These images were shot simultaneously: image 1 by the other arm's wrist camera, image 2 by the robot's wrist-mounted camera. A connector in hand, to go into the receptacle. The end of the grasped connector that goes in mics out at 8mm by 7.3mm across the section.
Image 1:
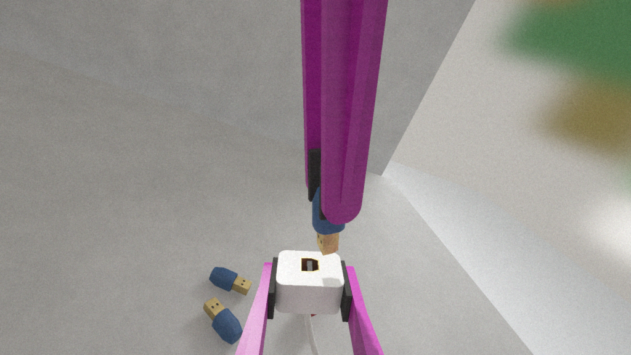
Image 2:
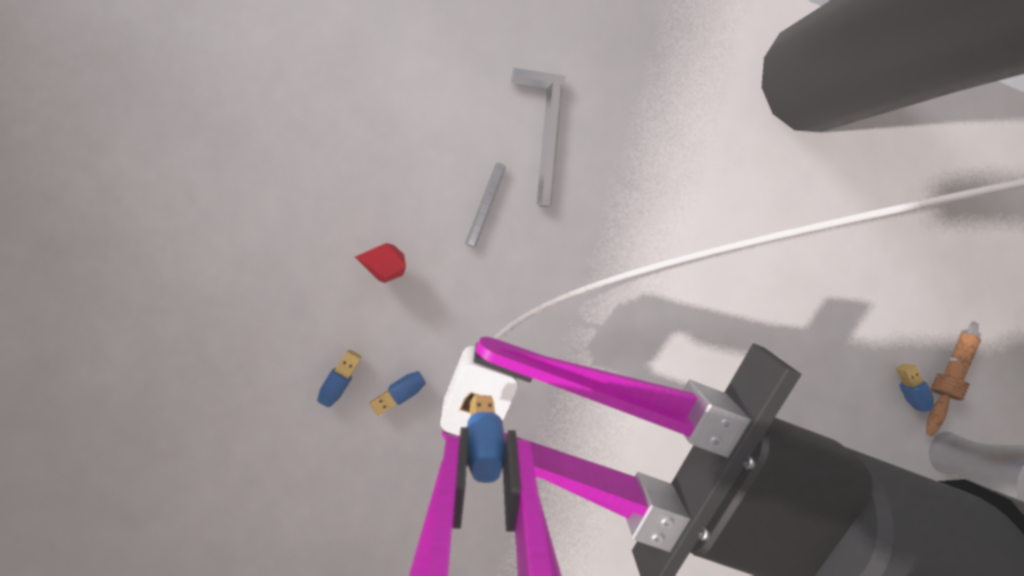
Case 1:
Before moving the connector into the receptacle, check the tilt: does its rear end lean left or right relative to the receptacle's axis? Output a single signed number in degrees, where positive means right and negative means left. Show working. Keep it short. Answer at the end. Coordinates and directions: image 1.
Tip at (327, 247)
10 mm back along its center line: (328, 229)
If it were straight, that would be at (330, 228)
The difference has a component of 1.8 px left
At about 2.43 px/mm, that's 1.8 / 2.43 = 0.7 mm
Its rear end leans asin(0.7 / 10) = 4° that way, so its tip points right
So: -4
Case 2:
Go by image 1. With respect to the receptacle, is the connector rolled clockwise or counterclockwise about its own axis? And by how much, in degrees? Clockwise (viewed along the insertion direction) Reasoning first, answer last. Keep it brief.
Across its tip, its midline runs from (319, 249) to (335, 246)
Matched to the receptacle, that would run from (319, 247) to (336, 247)
So it's rolled about 16° counterclockwise
So: counterclockwise, 16°
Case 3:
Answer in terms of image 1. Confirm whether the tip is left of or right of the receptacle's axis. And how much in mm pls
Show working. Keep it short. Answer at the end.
Tip at (327, 247), receptacle at (309, 264)
Gap along the axis ≈ 9.9 mm
Pushed straight in, it lands at (325, 265)
Its miss has a component of 15.6 px right
Scale that way ≈ 2.26 px/mm
Offset = 15.6 / 2.26 = 6.9 mm
So: right, 6.9 mm
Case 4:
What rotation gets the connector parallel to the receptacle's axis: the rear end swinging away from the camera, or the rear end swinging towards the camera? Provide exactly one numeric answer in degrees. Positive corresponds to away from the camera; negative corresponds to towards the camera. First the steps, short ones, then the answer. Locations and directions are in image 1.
If it were straight, the connector would be seen about 51° from end-on
It's seen about 47° from end-on
Its rear end leans 51 - 47 = 4° towards the camera, so its tip points away from the camera
So: 4
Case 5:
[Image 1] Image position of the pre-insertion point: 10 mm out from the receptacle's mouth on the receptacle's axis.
(311, 246)
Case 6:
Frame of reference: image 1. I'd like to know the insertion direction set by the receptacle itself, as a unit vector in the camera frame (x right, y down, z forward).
[-0.07, 0.91, 0.40]
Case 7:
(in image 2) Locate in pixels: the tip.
(482, 403)
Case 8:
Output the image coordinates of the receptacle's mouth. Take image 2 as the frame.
(475, 404)
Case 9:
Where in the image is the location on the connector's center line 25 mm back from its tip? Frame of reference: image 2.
(486, 458)
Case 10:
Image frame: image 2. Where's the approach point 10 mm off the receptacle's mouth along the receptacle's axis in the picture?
(474, 420)
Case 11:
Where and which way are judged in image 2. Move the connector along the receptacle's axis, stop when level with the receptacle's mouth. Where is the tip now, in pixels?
(482, 388)
